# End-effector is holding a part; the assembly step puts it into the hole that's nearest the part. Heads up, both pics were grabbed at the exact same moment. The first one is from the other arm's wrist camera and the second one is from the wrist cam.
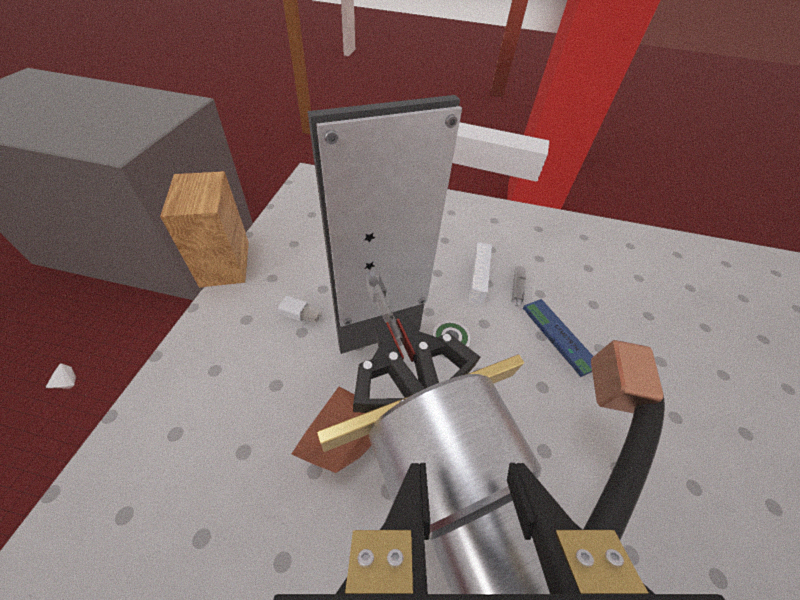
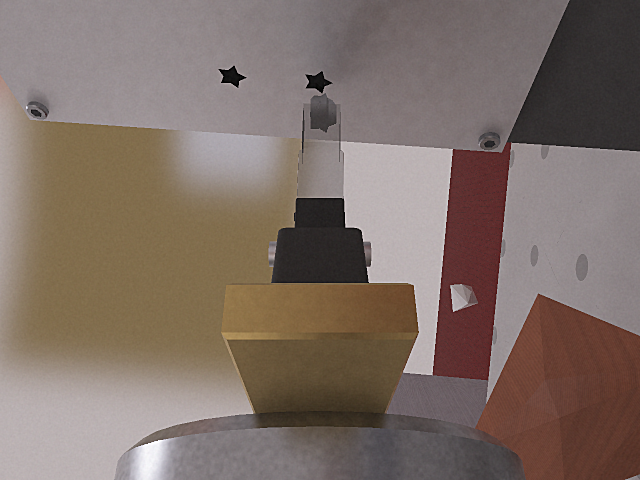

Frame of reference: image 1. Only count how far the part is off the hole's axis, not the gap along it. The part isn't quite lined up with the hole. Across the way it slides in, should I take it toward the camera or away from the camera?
toward

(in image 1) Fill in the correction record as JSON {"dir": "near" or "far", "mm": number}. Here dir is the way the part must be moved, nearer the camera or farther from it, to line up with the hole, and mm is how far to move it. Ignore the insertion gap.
{"dir": "near", "mm": 1.2}

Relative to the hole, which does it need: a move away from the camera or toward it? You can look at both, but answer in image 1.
toward

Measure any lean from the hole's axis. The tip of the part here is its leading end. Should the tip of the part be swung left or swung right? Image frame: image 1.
It should be swung left.

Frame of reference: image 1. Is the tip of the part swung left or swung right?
It's swung right.

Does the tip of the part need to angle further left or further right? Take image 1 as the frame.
Further left

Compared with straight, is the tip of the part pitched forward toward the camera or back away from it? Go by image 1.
The tip is pitched forward toward the camera.

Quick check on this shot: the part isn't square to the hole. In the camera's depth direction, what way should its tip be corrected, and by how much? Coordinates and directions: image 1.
Away from the camera, 4.0°

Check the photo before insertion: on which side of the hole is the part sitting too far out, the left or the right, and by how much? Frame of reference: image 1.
The left, 2.2 mm
